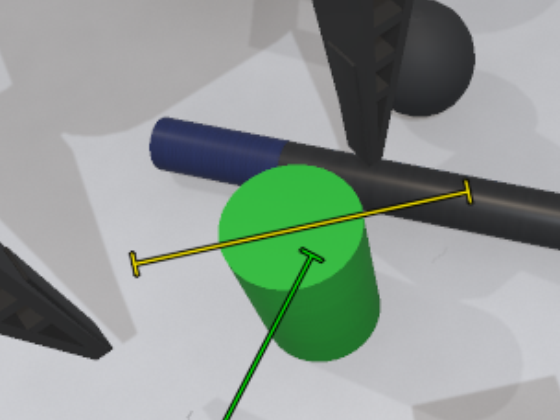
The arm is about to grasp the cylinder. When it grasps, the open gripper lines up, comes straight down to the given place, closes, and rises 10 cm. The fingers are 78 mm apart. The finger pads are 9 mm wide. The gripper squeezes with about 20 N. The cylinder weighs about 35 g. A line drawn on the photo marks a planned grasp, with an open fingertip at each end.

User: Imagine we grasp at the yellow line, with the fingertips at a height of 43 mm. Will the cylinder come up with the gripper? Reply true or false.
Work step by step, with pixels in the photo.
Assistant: Open fingertips: (134, 264) and (468, 191)
Way in: clear.
The fingers overlap it by 3 mm from their tips.
Width at the pads: 32 mm
Once gripped, the pads press on it head-on.
Weight: about 35 g
Center of mass: (308, 271), 0 mm horizontally from the middle of where it's gripped
The pads can hold that.
Answer: true
